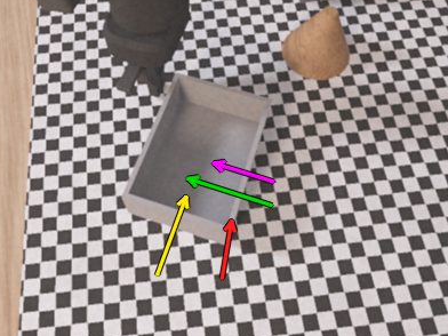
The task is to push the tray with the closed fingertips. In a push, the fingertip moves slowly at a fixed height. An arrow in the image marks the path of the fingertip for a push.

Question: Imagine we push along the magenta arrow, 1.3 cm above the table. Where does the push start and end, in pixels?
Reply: From [273, 181] to [214, 163]

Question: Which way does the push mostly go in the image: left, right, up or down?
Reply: left

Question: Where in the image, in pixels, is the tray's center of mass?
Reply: [200, 158]

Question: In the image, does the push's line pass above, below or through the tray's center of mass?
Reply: Through it

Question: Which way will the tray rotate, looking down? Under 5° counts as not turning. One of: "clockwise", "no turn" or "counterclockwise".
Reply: no turn
